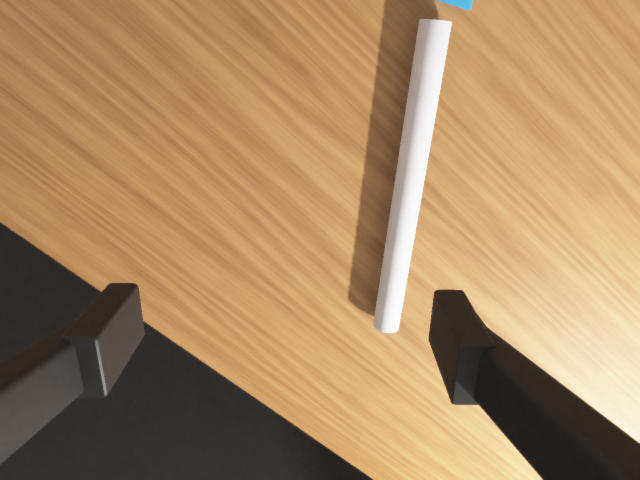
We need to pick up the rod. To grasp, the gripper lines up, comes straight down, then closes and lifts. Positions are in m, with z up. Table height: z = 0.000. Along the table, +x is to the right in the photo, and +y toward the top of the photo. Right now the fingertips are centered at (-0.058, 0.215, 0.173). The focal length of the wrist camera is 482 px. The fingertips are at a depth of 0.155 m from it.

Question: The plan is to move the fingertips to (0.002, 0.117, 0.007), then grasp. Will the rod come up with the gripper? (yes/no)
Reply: yes
